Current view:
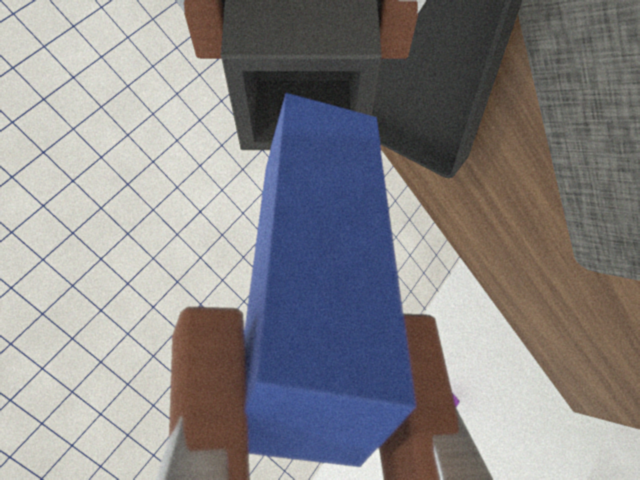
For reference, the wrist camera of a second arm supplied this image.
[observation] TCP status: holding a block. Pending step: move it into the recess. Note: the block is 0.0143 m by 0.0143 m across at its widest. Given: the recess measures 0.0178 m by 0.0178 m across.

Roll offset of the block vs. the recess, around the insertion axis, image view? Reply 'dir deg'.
cw 15.7
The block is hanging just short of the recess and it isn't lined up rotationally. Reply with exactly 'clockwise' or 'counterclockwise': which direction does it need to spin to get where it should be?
counterclockwise
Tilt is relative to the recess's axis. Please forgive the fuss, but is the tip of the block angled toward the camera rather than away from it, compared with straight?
No
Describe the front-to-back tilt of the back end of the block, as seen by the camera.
Leaning toward the camera
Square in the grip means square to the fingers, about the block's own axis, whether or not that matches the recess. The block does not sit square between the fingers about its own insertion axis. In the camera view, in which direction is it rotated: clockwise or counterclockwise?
Counterclockwise
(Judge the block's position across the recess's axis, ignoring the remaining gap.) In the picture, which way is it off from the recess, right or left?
right
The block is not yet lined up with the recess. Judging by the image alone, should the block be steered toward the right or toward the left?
Toward the left
